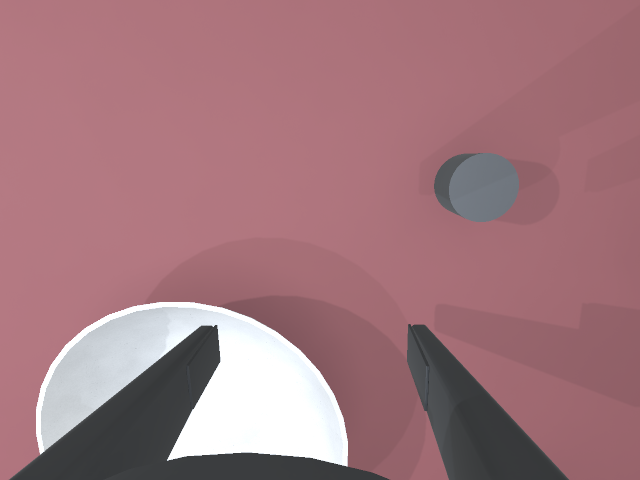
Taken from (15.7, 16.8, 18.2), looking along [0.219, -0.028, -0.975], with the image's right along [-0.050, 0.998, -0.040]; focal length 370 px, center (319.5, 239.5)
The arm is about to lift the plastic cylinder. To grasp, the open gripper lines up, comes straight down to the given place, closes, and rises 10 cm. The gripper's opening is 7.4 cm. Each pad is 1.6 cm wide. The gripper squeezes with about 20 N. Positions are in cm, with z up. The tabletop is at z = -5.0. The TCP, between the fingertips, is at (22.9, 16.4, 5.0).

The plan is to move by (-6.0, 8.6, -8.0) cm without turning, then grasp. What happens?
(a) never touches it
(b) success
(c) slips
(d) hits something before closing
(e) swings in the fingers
b

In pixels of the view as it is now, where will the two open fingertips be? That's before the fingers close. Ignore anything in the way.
(412, 186) and (546, 183)

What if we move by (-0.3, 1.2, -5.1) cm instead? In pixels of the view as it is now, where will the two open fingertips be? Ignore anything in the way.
(271, 291) and (412, 290)

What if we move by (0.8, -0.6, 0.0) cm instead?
(204, 359) and (389, 359)

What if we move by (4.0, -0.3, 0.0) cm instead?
(214, 429) and (391, 430)

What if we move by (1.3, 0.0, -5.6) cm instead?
(250, 315) and (385, 314)

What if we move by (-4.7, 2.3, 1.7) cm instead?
(271, 240) and (506, 237)

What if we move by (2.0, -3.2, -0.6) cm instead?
(149, 372) and (322, 373)

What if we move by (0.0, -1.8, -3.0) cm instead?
(201, 310) and (357, 309)

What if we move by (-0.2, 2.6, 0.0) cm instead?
(285, 343) and (476, 342)
